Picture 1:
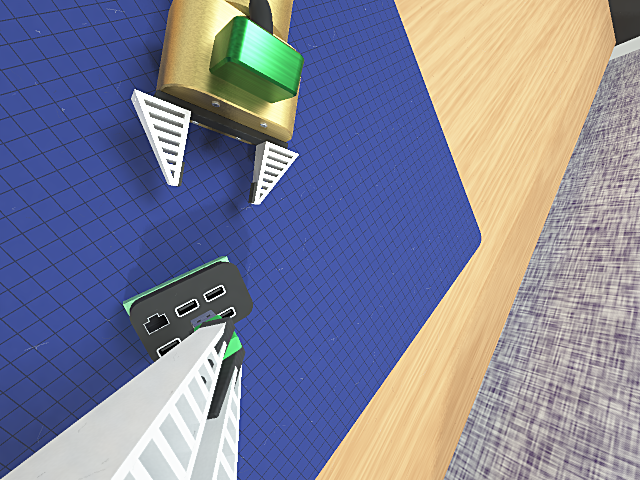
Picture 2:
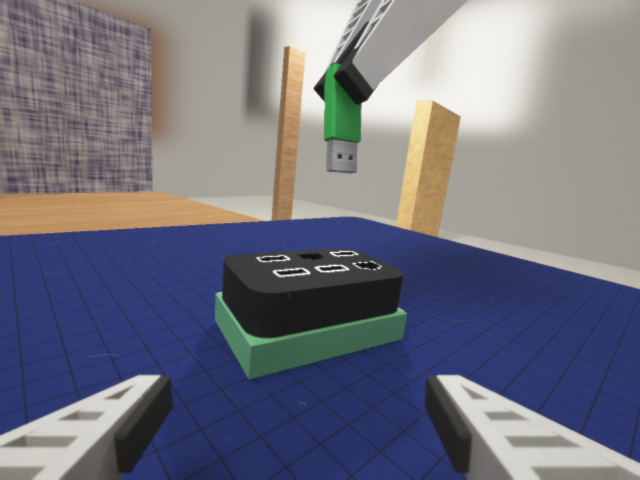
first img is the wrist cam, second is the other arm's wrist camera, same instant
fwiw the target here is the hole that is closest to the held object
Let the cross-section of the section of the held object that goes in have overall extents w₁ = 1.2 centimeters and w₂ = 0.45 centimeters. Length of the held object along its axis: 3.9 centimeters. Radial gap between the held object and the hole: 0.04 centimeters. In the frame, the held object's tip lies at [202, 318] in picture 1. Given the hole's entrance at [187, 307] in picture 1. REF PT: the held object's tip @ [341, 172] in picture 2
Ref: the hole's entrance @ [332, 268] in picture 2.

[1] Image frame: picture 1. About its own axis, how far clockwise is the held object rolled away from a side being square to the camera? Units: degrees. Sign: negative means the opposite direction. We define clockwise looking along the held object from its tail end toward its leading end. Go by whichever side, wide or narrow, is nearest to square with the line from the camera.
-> 11
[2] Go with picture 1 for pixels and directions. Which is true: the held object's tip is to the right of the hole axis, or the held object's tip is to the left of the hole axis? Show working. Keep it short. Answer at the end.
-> Leading end at [202, 318], hole at [187, 307]
Gap along the axis ≈ 41.3 mm
Pushed straight in, it lands at [189, 305]
Its miss has a component of 1.8 px to the right
Scale that way ≈ 1.61 px/mm
Offset = 1.8 / 1.61 = 1.1 mm
=> Right
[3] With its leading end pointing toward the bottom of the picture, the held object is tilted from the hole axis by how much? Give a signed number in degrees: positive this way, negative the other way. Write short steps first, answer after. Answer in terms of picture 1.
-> Leading end at [202, 318]
30 mm back along its center line: [220, 340]
If it were straight, that would be at [215, 331]
The difference has a component of 10.1 px toward the bottom of the picture
At about 2.12 px/mm, that's 10.1 / 2.12 = 4.8 mm
Its tail end leans asin(4.8 / 30) = 9° that way, so its leading end points toward the top of the picture
=> -9
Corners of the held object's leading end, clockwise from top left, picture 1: [190, 320], [211, 309], [213, 315], [193, 327]
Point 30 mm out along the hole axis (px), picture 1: [196, 317]
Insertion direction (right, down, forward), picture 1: [-0.56, 0.02, 0.83]
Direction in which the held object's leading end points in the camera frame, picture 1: [-0.61, -0.14, 0.78]
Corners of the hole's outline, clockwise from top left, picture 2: [316, 267], [340, 265], [347, 269], [322, 271]
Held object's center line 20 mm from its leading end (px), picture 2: [342, 121]
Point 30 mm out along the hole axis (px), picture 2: [340, 199]
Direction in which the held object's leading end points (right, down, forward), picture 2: [-0.02, 1.00, 0.08]
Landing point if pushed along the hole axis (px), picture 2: [330, 269]
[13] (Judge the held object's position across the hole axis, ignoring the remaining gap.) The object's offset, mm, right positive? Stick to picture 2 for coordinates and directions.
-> -0.8 mm
